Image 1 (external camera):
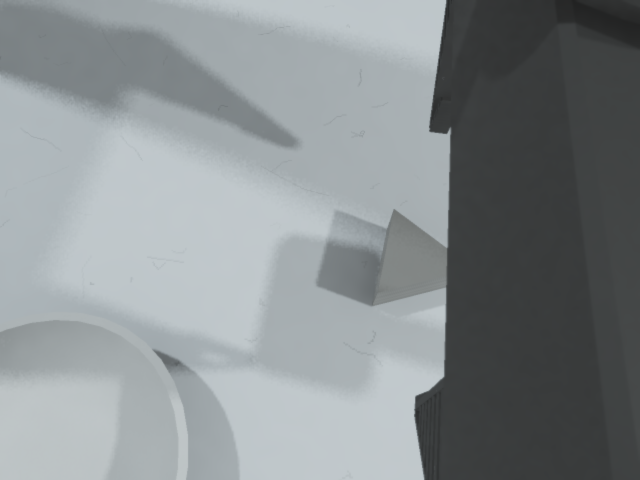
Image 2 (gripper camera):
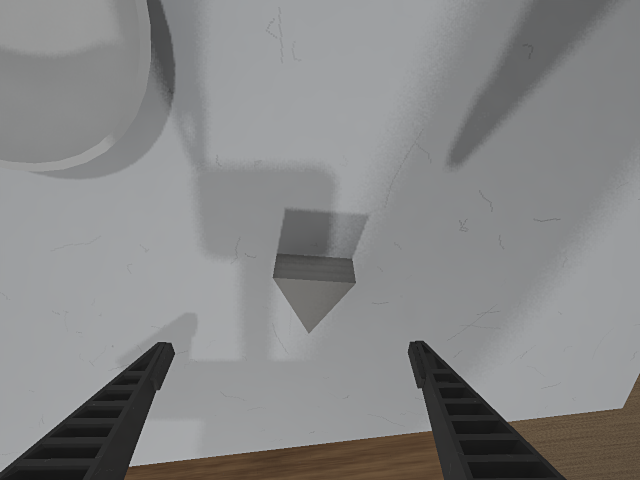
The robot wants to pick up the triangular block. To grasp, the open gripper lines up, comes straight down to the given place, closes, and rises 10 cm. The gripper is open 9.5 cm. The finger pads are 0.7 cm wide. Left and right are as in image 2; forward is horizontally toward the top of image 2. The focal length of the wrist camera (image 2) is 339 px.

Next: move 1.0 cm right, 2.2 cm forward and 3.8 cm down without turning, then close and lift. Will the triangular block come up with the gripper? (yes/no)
no
